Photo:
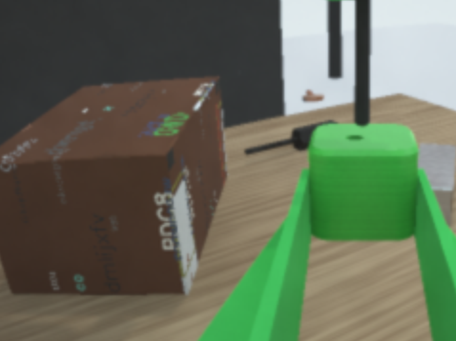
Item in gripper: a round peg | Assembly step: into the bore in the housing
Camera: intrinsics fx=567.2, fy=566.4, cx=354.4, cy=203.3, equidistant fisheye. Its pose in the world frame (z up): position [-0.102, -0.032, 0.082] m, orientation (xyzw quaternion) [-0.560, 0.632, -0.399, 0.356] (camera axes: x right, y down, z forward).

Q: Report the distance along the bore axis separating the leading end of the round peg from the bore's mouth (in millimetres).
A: 3.7 mm
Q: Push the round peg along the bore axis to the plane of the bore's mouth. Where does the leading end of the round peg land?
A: (361, 138)
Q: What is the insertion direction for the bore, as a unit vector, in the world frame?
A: [-0.06, 0.01, -1.00]
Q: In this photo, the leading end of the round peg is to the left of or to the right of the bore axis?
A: right
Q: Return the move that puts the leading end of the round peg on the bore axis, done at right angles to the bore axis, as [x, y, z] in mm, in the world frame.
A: [0.7, 1.8, 0.0]
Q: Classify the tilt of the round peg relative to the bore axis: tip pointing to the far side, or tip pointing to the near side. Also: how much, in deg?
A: far side, 4.1°
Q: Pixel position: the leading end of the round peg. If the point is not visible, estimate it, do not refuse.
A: (361, 124)
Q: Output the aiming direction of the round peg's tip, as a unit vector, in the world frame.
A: [0.01, 0.01, -1.00]
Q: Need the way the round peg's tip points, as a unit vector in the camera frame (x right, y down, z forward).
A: [0.00, 0.90, 0.44]
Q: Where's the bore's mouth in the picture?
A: (354, 137)
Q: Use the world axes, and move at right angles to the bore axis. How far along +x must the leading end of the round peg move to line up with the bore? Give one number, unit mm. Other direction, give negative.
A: 0.7
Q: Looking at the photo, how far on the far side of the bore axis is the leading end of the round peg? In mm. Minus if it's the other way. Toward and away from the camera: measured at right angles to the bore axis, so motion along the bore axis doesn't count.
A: -0.5
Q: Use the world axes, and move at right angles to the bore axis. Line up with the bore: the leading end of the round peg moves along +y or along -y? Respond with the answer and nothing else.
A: +y
